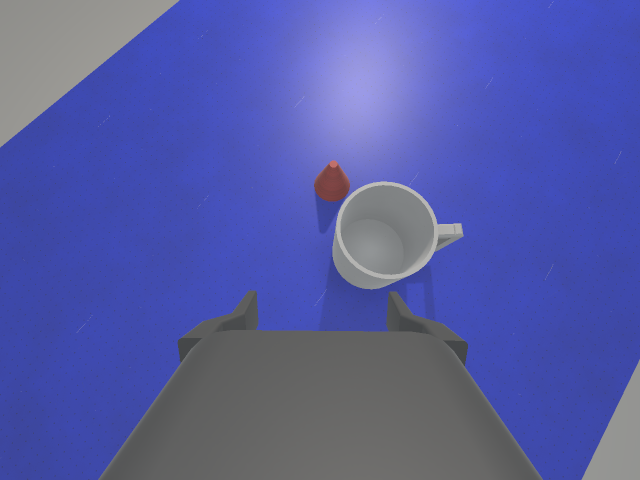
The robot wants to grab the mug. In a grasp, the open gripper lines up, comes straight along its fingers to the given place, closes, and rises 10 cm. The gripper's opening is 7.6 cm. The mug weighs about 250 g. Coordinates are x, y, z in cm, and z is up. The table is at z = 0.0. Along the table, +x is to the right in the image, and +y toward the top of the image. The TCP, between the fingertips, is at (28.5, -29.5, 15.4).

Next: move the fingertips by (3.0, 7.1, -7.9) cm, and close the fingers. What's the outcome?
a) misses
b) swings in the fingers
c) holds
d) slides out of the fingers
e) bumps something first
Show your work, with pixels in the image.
Open fingertips: (313, 230) and (396, 230)
Their height above the table: 7.5 cm
Way in: clear.
The fingers overlap it by 3.0 cm from their tips.
Width at the pads: 0.7 cm
Once gripped, the pads press on it about 15° from head-on.
Weight: about 250 g
Center of mass: (380, 243)
The pads can hold that.
Answer: c

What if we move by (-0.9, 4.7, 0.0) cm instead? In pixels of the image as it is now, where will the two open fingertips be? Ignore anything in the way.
(246, 230) and (367, 231)

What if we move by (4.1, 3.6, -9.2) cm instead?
(325, 270) and (407, 271)

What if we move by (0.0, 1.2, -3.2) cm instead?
(268, 291) and (376, 292)

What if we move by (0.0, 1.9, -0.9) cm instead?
(261, 277) and (381, 278)
